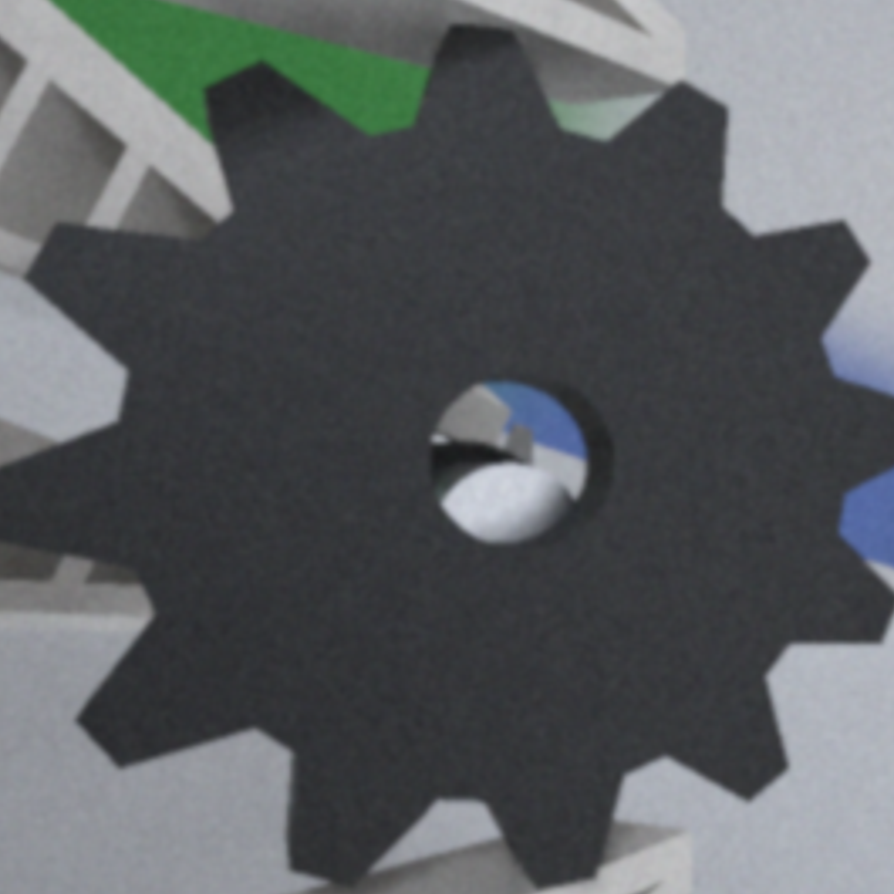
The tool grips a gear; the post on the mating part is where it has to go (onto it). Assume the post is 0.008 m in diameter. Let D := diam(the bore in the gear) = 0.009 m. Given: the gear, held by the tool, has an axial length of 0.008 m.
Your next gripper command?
Shift the gear 4 mm toward the bottom of the picture. Then slide it straight on.
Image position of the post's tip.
[510, 534]
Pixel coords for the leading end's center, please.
[502, 462]
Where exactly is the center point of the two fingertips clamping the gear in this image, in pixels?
[630, 461]
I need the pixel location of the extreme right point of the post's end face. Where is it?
[583, 532]
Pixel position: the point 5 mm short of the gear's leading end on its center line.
[517, 461]
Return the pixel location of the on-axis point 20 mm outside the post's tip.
[581, 553]
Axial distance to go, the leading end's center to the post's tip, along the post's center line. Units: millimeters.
Unclear from nearly end-on: roughly 0 to 2 mm. A look from the side would settle it.
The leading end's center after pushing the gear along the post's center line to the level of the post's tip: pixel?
[501, 462]
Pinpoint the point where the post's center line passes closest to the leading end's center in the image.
[511, 534]
